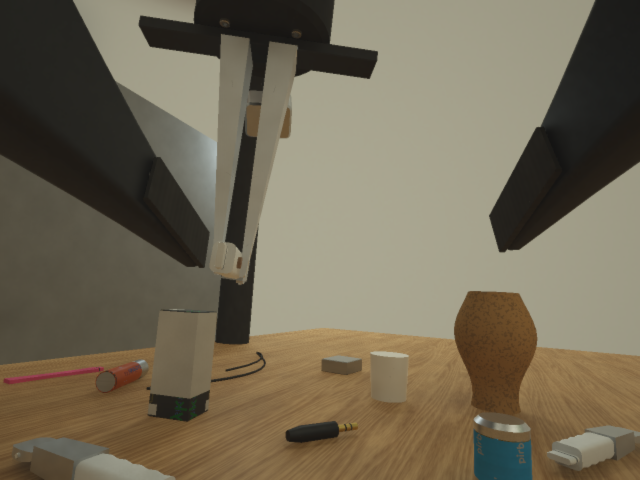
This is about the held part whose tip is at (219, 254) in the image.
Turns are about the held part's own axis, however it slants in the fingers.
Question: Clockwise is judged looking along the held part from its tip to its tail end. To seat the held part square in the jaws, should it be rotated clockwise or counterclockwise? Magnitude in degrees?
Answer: 1.9 degrees counterclockwise
